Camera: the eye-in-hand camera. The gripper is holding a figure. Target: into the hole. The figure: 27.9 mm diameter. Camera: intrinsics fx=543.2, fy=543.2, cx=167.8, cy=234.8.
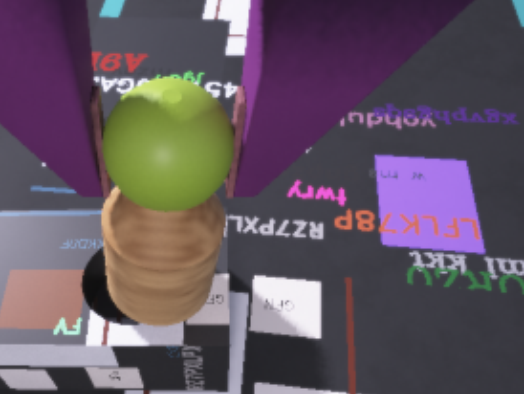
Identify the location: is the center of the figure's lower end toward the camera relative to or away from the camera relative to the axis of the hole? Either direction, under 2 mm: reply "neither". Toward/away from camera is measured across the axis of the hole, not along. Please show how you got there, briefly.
Leading end at (159, 279), hole at (133, 278)
Gap along the axis ≈ 2.8 mm
Pushed straight in, it lands at (160, 284)
Its miss has a component of 11.7 px toward the camera
Scale that way ≈ 3.13 px/mm
Offset = 11.7 / 3.13 = 3.7 mm
Answer: Toward
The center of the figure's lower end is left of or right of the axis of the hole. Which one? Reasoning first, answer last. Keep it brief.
Leading end at (159, 279), hole at (133, 278)
Gap along the axis ≈ 2.8 mm
Pushed straight in, it lands at (160, 284)
Its miss has a component of 25.6 px right
Scale that way ≈ 3.67 px/mm
Offset = 25.6 / 3.67 = 7.0 mm
Answer: Right
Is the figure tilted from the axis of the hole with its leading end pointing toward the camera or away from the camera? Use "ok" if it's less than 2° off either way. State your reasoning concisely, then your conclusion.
Leading end at (159, 279)
50 mm back along its center line: (168, 149)
If it were straight, that would be at (136, 145)
The difference has a component of 9.3 px toward the camera
At about 3.73 px/mm, that's 9.3 / 3.73 = 2.5 mm
Its rear end leans asin(2.5 / 50) = 3° that way, so its leading end points away from the camera
Answer: Away
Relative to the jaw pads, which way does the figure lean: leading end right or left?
Left
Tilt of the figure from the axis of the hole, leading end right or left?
Left
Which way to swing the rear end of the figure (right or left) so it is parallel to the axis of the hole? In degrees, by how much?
Left, 6°
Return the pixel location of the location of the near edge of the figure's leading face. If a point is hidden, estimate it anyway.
(169, 324)
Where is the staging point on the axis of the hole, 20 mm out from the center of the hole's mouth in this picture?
(122, 235)
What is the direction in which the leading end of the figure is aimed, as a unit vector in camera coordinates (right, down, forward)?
[-0.05, 0.56, 0.83]
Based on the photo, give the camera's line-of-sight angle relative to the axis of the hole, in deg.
32°
